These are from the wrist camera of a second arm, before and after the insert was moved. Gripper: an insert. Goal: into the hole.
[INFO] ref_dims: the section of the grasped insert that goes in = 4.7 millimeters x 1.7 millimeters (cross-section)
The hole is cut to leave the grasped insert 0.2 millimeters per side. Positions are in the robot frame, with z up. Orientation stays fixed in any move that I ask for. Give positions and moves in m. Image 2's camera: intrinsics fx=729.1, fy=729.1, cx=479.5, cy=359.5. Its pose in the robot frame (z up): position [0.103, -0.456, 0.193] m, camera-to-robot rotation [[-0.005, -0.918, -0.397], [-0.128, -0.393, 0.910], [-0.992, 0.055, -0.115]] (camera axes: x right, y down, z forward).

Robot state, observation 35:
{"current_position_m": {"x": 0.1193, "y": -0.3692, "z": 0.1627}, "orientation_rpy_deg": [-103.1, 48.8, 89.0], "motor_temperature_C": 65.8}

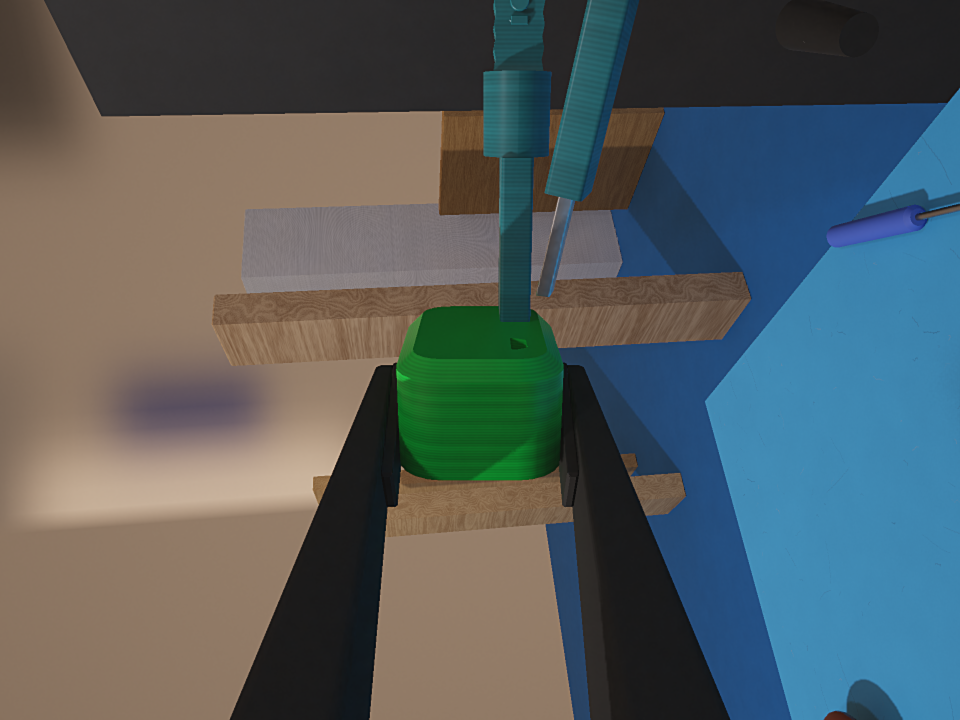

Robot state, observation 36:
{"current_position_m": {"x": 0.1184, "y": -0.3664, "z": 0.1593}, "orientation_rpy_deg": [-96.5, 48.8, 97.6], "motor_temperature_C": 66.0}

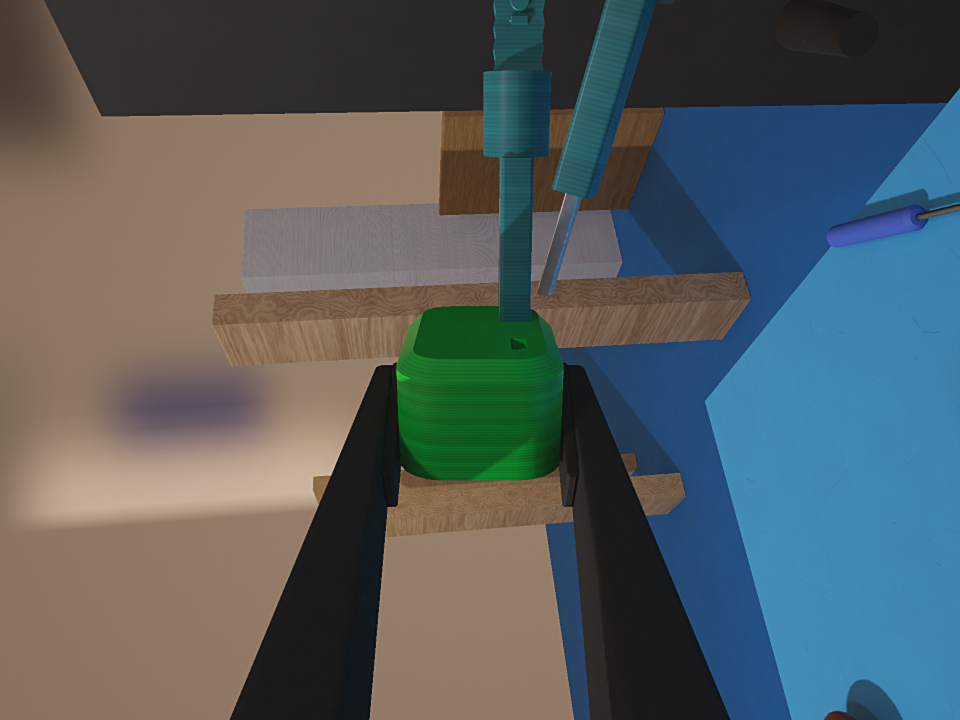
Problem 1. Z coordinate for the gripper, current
0.1593 m
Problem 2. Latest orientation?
[-96.5, 48.8, 97.6]
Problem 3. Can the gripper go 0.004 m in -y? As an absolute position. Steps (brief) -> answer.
Now at {"x": 0.1184, "y": -0.3664, "z": 0.1593}
Move by {"x": 0.0000, "y": -0.0040, "z": 0.0000}
x: 0.1184 + 0.0000 = 0.1184
y: -0.3664 - 0.0040 = -0.3704
z: 0.1593 + 0.0000 = 0.1593
Final answer: {"x": 0.1184, "y": -0.3704, "z": 0.1593}
